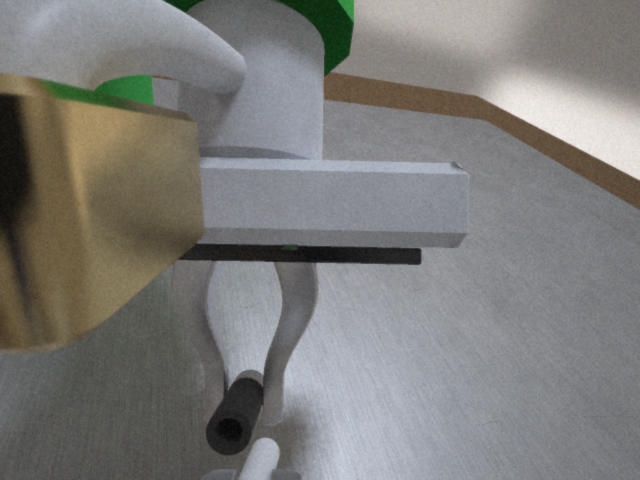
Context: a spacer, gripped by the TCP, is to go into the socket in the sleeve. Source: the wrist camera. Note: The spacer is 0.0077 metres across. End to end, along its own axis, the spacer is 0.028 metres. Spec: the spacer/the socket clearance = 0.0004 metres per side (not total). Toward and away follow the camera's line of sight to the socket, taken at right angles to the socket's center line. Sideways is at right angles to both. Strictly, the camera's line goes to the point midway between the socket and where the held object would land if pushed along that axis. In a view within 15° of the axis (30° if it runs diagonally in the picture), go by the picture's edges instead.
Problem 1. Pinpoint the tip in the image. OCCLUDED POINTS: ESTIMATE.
(265, 452)
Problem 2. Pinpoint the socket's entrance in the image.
(228, 432)
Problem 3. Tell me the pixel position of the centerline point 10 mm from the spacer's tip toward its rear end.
(256, 477)
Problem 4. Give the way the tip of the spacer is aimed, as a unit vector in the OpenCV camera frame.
[0.04, 0.05, 1.00]
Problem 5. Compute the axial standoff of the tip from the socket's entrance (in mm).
12 mm
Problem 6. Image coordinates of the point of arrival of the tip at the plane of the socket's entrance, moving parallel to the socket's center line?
(271, 428)
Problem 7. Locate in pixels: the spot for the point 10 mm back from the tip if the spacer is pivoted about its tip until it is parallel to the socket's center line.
(258, 478)
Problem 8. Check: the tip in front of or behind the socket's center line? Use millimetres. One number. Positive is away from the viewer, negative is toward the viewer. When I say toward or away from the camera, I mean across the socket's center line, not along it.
-5
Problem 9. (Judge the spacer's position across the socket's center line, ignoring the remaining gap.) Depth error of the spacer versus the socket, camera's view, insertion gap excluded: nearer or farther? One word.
nearer
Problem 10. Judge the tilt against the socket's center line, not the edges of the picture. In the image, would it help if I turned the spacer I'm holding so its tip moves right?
No
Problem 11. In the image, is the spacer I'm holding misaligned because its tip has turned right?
Yes
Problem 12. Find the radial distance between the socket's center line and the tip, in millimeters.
13 mm
